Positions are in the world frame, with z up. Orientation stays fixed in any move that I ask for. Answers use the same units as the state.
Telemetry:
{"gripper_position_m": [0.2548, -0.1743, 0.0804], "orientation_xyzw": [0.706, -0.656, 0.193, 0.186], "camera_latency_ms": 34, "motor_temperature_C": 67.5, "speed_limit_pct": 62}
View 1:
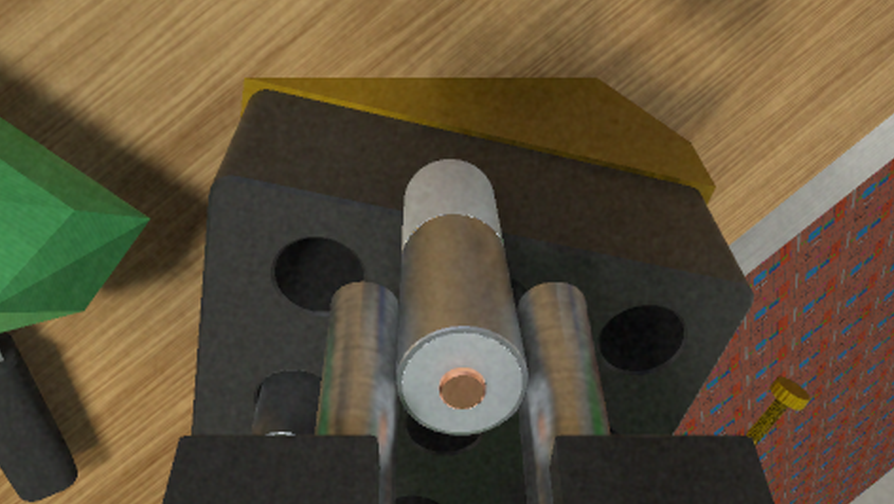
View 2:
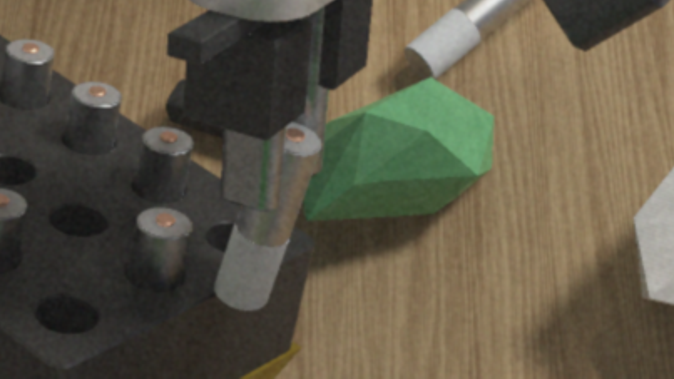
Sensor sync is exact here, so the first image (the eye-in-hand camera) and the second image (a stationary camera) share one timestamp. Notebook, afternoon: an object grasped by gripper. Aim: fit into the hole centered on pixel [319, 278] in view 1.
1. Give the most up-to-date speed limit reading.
62%
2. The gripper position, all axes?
[0.2548, -0.1743, 0.0804]
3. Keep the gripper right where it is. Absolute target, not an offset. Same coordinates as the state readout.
[0.2548, -0.1743, 0.0804]
